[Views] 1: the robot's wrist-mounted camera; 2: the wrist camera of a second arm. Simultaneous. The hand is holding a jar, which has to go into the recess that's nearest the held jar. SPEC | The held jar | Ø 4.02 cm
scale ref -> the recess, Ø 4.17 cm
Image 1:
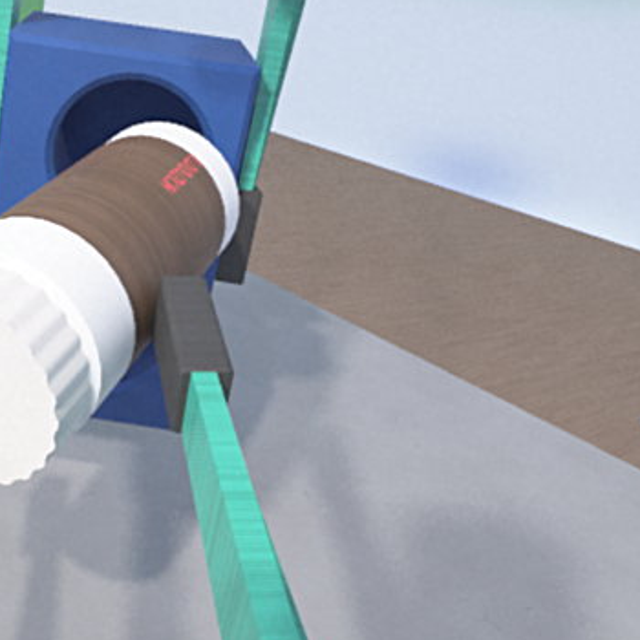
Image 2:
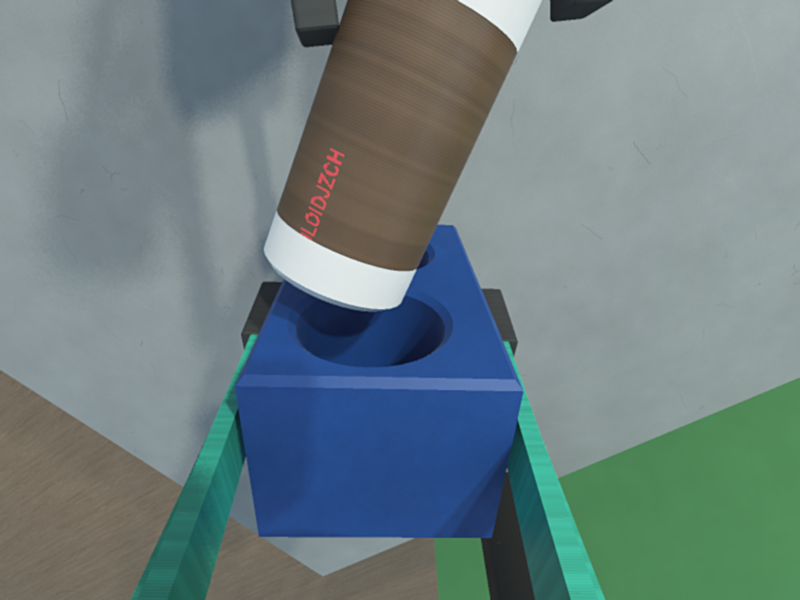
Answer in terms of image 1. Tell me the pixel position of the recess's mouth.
(129, 159)
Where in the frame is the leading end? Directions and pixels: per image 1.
(165, 196)
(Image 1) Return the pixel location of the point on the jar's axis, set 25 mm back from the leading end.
(127, 231)
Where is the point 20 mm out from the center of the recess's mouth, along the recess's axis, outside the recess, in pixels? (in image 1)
(127, 180)
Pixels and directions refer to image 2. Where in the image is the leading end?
(333, 277)
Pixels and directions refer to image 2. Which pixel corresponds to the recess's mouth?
(371, 318)
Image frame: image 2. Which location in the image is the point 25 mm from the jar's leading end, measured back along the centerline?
(367, 193)
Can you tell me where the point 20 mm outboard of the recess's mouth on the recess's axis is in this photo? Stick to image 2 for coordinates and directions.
(372, 251)
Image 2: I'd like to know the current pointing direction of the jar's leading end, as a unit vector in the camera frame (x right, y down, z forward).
[-0.40, 0.86, 0.32]
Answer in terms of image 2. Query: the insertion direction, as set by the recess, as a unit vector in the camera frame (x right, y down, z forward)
[-0.04, 0.88, 0.47]
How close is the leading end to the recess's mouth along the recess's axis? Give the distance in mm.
9.5 mm
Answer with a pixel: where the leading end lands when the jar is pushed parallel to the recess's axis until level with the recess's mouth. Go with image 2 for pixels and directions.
(334, 306)
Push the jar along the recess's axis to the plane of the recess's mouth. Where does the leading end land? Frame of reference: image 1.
(165, 185)
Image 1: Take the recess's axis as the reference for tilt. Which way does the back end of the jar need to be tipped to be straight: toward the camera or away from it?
The back end needs to be tipped toward the camera.
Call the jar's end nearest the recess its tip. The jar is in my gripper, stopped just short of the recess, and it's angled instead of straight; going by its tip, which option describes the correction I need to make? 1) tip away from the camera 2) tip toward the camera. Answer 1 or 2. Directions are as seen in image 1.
1
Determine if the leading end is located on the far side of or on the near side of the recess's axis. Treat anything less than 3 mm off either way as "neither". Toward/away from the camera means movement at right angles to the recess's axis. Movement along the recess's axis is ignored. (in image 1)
Far side
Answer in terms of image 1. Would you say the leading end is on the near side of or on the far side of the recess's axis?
Far side
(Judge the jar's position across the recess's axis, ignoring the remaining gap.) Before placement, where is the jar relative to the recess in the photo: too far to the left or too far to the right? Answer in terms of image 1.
It's too far to the right.
